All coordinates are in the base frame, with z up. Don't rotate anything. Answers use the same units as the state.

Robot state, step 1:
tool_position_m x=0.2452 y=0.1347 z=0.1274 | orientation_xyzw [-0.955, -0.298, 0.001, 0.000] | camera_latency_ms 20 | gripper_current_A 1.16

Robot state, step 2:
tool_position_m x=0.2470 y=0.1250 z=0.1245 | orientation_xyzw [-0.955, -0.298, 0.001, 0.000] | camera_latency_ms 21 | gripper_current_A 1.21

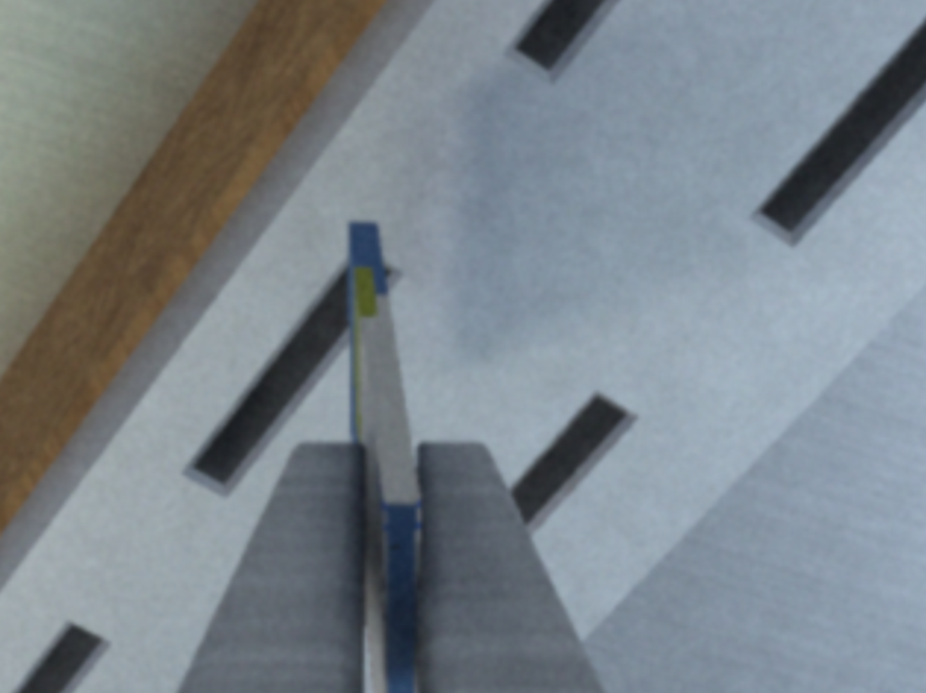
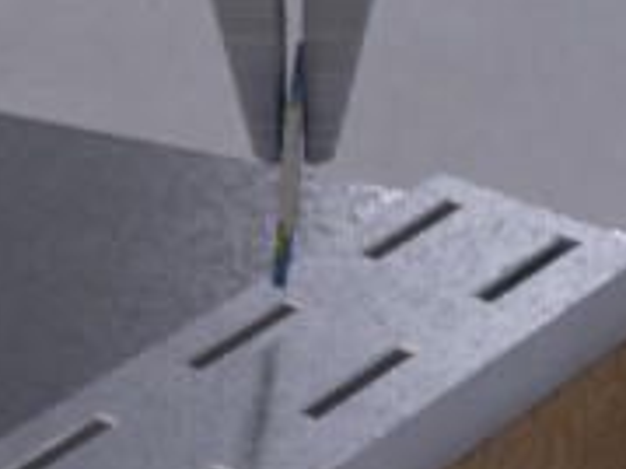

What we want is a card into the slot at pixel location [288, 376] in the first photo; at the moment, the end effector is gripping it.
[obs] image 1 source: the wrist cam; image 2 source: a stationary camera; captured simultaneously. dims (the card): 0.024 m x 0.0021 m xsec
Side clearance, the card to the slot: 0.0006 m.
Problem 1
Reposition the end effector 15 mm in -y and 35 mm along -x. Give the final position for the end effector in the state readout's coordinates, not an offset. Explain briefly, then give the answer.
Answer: Now at x=0.2470 y=0.1250 z=0.1245
Move by x=-0.0350 y=-0.0150 z=0.0000
x: 0.2470 - 0.0350 = 0.2120
y: 0.1250 - 0.0150 = 0.1100
z: 0.1245 + 0.0000 = 0.1245
Final answer: x=0.2120 y=0.1100 z=0.1245
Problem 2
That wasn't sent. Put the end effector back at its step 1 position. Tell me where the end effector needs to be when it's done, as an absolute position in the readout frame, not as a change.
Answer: x=0.2452 y=0.1347 z=0.1274
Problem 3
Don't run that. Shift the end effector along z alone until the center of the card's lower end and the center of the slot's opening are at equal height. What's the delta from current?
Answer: x=0.0000 y=0.0000 z=-0.0112
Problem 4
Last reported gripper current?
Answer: 1.21 A
